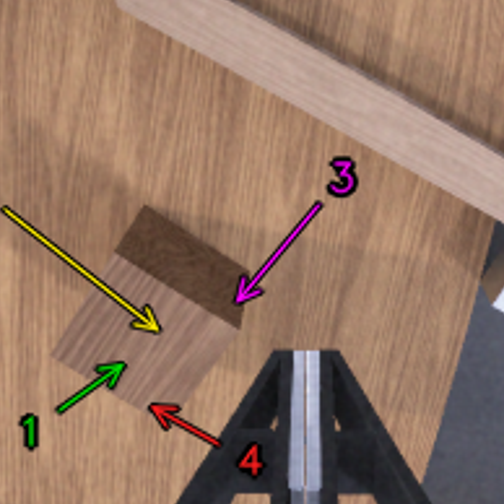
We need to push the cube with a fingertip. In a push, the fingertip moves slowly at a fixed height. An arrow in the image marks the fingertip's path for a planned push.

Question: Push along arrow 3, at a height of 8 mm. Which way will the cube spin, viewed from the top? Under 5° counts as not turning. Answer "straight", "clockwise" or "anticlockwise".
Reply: clockwise
